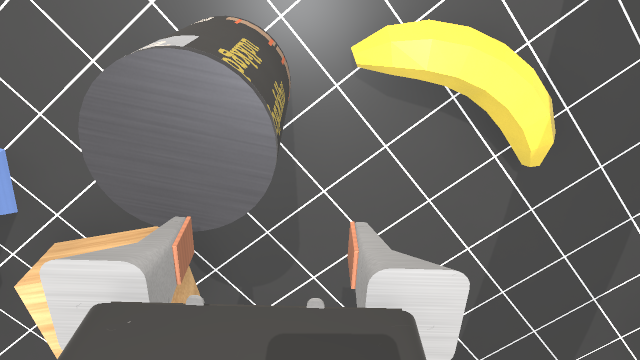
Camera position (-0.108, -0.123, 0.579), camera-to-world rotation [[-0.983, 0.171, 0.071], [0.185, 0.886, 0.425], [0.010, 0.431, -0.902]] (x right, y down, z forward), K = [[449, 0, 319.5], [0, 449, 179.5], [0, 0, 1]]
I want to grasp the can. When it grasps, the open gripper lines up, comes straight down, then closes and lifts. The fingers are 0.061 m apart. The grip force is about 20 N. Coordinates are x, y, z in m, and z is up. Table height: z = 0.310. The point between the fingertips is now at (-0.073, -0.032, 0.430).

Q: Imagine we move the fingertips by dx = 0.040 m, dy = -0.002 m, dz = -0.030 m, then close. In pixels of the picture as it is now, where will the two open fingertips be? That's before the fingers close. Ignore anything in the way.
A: (123, 210) and (258, 214)

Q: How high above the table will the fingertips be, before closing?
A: 0.090 m

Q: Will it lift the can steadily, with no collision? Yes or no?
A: No

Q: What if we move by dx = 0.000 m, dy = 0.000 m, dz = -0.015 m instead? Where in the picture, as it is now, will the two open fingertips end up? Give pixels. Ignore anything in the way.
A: (201, 214) and (346, 219)

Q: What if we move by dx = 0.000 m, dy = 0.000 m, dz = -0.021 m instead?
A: (205, 207) and (345, 212)

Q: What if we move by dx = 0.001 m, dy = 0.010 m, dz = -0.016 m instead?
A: (206, 234) and (346, 238)

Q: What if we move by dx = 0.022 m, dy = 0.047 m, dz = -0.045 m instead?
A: (199, 268) and (315, 271)

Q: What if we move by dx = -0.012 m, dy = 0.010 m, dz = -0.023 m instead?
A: (238, 221) and (374, 225)

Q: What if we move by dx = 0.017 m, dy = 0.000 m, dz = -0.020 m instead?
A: (165, 216) and (306, 220)

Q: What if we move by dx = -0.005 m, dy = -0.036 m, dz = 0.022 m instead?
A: (155, 174) and (350, 180)

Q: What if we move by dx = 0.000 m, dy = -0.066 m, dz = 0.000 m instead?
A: (132, 68) and (317, 75)
